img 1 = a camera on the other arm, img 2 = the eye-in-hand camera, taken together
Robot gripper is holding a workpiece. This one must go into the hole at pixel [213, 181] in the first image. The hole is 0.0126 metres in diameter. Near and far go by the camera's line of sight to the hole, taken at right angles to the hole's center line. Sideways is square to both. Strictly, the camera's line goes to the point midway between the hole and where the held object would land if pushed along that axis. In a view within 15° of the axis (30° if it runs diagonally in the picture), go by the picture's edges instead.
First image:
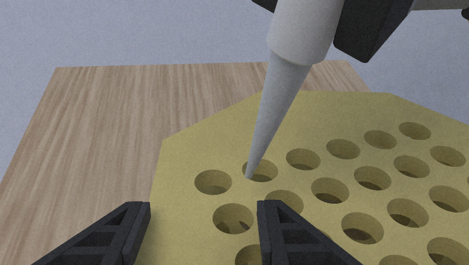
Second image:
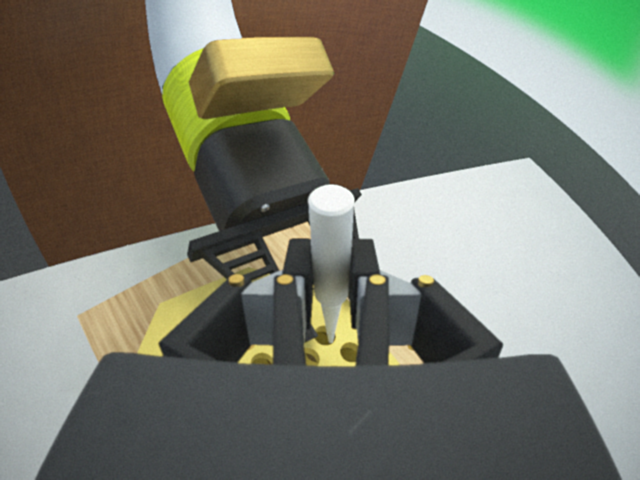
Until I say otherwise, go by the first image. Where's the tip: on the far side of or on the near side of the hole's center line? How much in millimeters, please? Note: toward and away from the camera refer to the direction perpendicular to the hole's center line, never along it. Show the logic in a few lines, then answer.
The first image: tip at [248, 176], hole at [213, 181]
The second image: tip at [330, 341], hole at [351, 352]
Let g be the gap along the axis, d the offset away from the first image's camera, and s the offset to the right in the first image
s ≈ 11.0 mm
In the first image it looks 1.6 mm out along the axis: 0.74 g + 0.67 d - 0.04 s = 1.6
In the second image it looks -11.9 mm across the axis (right is positive): 0.93 d - 0.37 s = -11.9
Solving: g = 10.4 mm, d = -8.4 mm
So: Near side, 8.4 mm
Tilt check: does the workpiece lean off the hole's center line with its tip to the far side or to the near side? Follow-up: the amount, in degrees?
Far side, 8°
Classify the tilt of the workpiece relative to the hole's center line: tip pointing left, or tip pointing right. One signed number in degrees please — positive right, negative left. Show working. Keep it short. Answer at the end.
Tip at [248, 176]
50 mm back along its center line: [300, 33]
If it were straight, that would be at [259, 15]
The difference has a component of 39.6 px right
At about 4.39 px/mm, that's 39.6 / 4.39 = 9.0 mm
Its back end leans asin(9.0 / 50) = 10° that way, so its tip points left
So: -10
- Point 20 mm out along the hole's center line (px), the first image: [213, 133]
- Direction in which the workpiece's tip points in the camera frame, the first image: [-0.21, 0.71, 0.67]
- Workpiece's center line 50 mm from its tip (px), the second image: [331, 287]
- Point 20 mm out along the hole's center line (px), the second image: [361, 336]
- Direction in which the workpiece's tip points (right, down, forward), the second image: [0.02, 0.67, 0.74]
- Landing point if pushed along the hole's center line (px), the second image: [326, 349]
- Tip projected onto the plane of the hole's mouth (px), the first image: [246, 200]
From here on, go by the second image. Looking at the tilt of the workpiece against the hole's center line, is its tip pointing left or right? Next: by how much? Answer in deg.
Right, 11°
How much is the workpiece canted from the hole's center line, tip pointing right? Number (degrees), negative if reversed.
11
